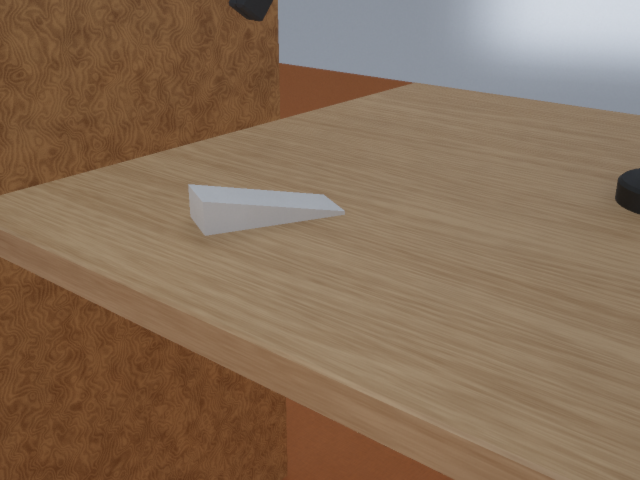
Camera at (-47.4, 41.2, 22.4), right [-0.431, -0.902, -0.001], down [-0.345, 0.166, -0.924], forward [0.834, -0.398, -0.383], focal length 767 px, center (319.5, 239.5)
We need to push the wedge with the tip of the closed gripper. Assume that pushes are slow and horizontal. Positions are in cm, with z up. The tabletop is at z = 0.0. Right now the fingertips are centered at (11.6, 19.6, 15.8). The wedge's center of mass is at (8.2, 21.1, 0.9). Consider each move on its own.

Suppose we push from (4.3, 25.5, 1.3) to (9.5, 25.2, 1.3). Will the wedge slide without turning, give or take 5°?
No.

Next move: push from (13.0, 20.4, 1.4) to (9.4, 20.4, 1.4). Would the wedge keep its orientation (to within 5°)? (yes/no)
no

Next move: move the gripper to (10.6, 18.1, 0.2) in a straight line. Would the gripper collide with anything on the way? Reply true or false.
true

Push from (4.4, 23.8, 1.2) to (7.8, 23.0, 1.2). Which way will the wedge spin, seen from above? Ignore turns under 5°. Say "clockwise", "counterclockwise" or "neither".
clockwise

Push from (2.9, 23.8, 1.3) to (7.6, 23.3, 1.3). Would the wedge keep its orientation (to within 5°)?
No.
